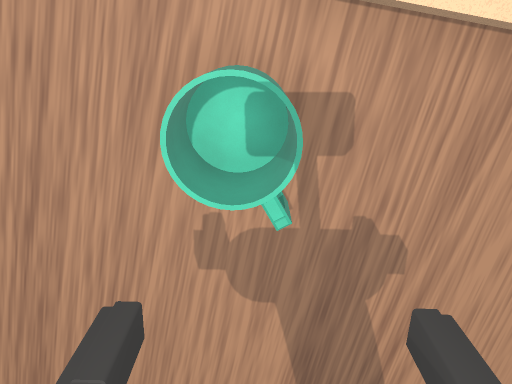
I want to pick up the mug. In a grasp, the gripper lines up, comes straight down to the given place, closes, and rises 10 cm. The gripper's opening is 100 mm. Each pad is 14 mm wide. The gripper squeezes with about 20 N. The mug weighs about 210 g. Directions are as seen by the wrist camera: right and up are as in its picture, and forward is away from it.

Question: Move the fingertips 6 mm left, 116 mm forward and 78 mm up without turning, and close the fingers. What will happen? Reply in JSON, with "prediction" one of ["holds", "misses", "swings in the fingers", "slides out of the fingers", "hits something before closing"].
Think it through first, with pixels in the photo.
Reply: Open fingertips: (183, 147) and (333, 151)
Their height above the table: 54 mm
Way in: a finger hits the mug at (167, 168).
Answer: {"prediction": "hits something before closing"}
